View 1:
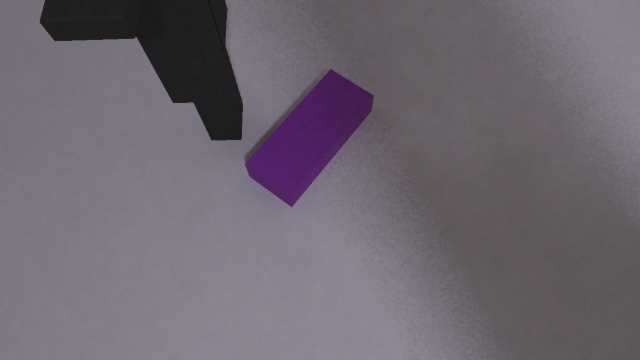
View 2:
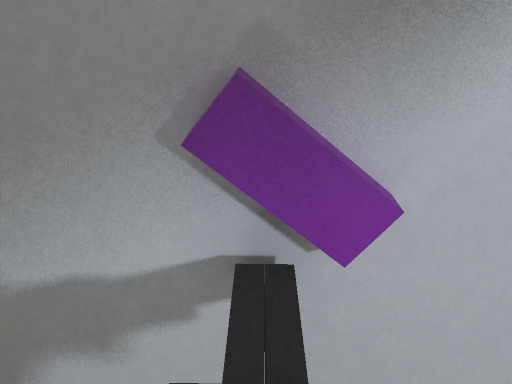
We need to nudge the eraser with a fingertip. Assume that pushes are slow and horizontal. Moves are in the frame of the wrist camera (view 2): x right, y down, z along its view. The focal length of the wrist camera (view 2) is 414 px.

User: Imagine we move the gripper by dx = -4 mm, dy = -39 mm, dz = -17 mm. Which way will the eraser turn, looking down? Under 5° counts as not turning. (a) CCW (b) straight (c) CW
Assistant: c

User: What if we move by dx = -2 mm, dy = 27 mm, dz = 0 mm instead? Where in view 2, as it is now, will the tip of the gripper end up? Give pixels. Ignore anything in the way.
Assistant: [256, 364]

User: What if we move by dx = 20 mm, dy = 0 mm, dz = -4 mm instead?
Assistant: [328, 283]

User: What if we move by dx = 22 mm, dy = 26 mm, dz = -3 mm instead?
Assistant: [332, 364]
